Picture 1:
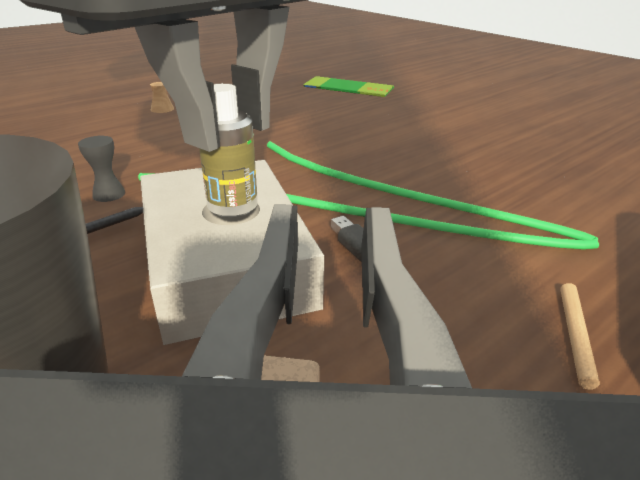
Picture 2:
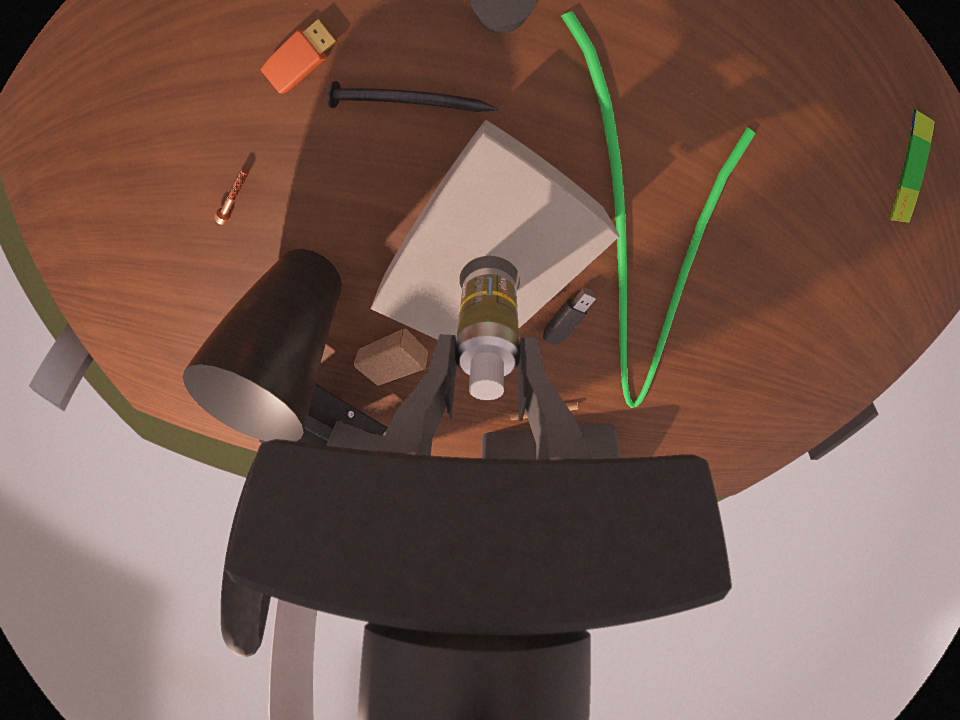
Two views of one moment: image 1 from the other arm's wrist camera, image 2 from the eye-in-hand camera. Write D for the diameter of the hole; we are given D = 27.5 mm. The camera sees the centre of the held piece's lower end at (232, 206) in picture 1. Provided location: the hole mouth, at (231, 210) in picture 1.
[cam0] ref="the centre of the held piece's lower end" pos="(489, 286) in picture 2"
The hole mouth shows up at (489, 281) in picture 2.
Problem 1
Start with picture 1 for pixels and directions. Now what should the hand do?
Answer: It's lined up and straight, so slide it straight in.
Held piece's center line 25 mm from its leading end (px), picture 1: (228, 157)
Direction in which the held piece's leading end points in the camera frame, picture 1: [-0.01, 0.84, 0.55]
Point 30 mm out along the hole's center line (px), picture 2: (488, 327)
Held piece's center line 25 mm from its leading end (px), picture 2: (488, 325)
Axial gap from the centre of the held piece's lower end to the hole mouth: 2.4 mm
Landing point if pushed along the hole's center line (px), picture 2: (489, 283)
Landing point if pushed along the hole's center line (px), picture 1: (233, 211)
